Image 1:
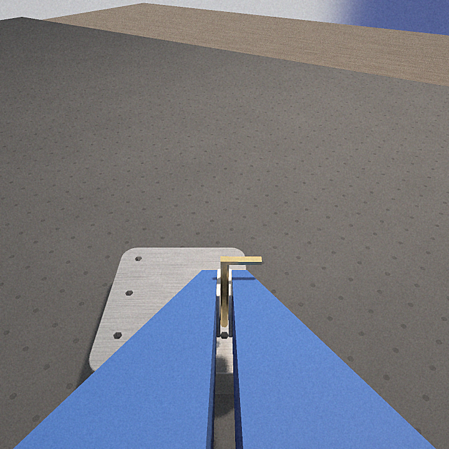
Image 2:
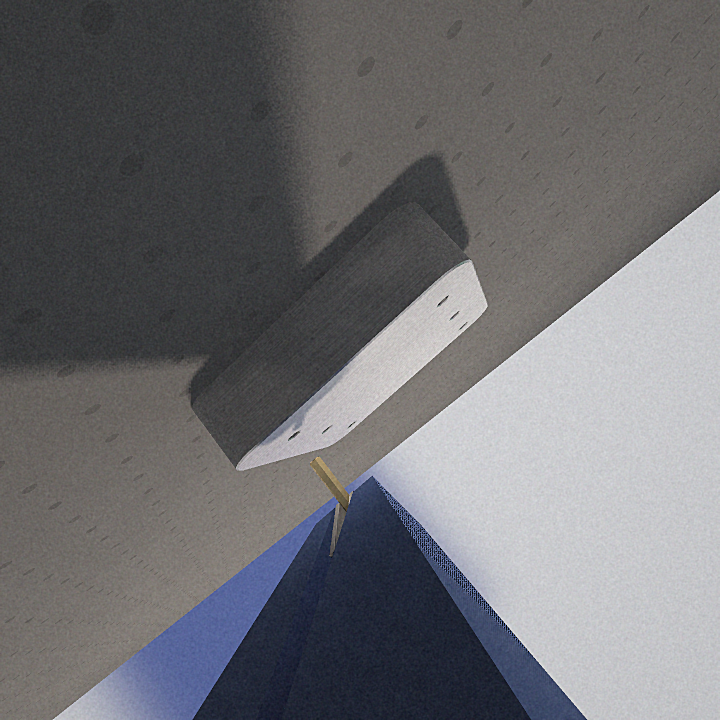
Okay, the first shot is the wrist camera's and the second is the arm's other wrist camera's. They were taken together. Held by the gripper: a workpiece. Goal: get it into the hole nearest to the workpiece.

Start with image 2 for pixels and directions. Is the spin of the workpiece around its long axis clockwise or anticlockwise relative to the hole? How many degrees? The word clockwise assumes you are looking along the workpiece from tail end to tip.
Hard to tell from this view: probably between 23° clockwise and 12° anticlockwise. I'd look again from closer, or from another side.
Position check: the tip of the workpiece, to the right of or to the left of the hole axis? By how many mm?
0 mm
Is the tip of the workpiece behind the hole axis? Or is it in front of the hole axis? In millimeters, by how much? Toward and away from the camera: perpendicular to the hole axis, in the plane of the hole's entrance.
0 mm
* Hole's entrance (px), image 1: (224, 335)
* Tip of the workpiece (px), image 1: (224, 324)
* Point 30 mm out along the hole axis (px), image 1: (224, 289)
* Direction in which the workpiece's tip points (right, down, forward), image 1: [-0.01, 0.79, 0.62]
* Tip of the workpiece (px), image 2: (314, 460)
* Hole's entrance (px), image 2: (294, 435)
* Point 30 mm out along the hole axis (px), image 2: (374, 538)
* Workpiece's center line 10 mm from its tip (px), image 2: (340, 494)
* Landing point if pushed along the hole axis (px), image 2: (294, 435)
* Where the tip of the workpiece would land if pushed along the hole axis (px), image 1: (224, 335)
